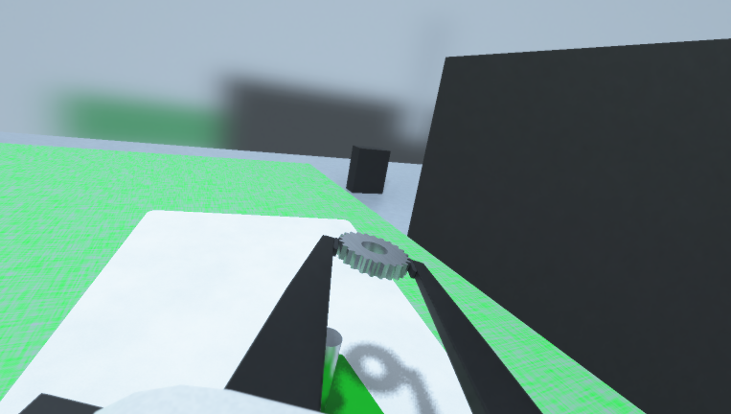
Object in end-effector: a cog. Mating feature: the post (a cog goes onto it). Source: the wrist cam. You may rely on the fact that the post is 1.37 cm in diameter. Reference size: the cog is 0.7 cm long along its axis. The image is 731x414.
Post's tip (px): [328, 336]
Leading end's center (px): [370, 260]
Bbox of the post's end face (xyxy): [313, 327, 342, 346]
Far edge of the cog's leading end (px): [372, 249]
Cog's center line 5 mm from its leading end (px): [373, 251]
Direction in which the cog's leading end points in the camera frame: [-0.29, 0.94, 0.19]
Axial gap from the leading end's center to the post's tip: 30.4 mm
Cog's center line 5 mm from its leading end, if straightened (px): [372, 251]
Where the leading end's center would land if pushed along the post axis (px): [357, 312]
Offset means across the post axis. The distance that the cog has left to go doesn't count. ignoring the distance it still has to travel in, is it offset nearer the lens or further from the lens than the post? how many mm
further from the lens, 26.4 mm
